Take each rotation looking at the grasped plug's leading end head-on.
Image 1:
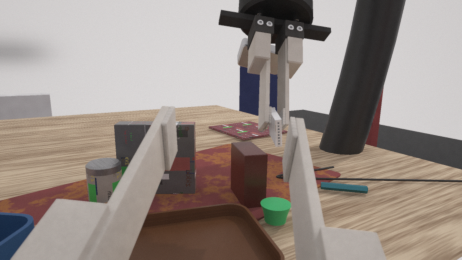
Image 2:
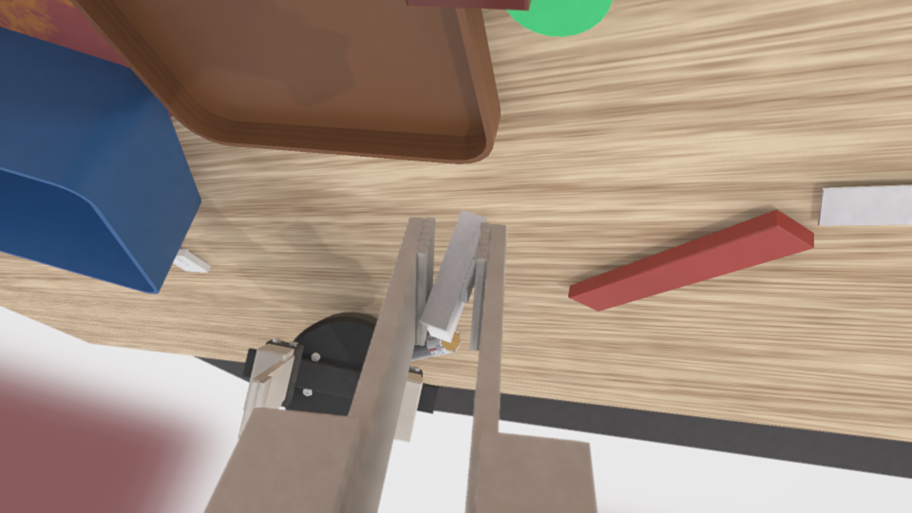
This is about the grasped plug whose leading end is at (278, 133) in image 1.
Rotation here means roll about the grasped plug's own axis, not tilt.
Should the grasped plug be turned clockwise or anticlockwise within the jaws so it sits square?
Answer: Clockwise
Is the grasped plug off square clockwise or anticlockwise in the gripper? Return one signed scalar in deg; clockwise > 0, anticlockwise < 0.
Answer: -14
